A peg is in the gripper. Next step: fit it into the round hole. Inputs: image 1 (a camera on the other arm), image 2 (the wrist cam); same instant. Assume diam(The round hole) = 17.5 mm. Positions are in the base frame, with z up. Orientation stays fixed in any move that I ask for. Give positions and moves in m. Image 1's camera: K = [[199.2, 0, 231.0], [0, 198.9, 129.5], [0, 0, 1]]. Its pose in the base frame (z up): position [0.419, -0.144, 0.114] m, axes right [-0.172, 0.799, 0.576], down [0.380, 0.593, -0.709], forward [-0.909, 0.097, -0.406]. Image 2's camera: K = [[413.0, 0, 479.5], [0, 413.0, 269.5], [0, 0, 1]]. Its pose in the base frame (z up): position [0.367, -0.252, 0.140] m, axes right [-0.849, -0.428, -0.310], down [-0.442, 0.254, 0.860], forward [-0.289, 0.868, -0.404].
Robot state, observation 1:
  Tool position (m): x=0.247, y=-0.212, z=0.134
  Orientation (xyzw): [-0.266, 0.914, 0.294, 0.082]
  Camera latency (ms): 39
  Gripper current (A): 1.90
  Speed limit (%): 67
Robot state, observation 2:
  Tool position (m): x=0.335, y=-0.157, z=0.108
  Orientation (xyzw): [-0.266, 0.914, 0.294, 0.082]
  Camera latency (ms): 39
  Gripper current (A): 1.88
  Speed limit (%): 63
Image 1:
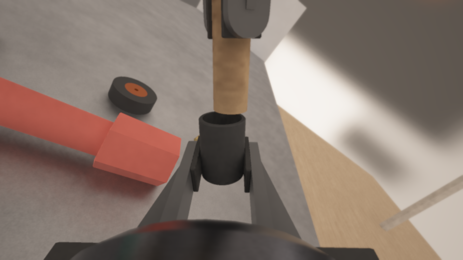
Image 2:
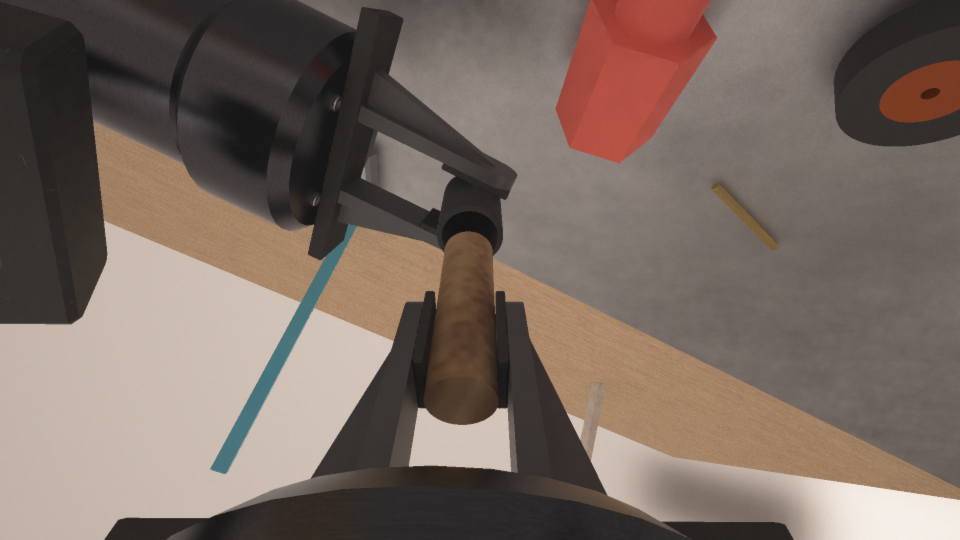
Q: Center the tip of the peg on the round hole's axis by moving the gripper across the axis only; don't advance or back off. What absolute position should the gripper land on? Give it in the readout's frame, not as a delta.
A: x=0.337, y=-0.160, z=0.106
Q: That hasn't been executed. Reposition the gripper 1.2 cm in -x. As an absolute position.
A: x=0.323, y=-0.157, z=0.108
